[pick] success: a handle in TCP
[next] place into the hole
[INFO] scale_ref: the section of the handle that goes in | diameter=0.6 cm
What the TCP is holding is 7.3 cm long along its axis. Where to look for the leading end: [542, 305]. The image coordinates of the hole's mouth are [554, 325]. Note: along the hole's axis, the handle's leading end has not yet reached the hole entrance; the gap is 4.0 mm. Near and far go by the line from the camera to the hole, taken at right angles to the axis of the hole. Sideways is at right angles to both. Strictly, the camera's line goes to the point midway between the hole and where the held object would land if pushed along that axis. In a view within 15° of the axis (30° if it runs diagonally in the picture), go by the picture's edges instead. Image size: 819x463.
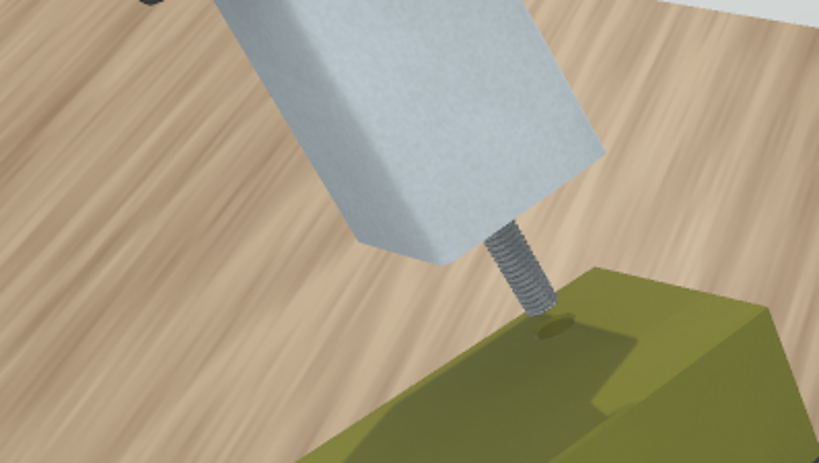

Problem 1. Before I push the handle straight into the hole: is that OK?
No. Tilt the handle's back end 3° right and 2° away from the camera, pivoting on its leading end. Then slide it straight in.

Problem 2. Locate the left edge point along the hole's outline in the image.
[535, 334]

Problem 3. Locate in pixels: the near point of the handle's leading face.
[545, 312]

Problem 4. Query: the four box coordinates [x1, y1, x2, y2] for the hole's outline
[535, 314, 573, 337]

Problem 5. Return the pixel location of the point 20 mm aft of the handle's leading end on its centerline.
[478, 195]

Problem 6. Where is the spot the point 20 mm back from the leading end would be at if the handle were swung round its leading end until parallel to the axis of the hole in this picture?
[484, 191]

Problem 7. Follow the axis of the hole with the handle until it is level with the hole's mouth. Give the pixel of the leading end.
[552, 326]
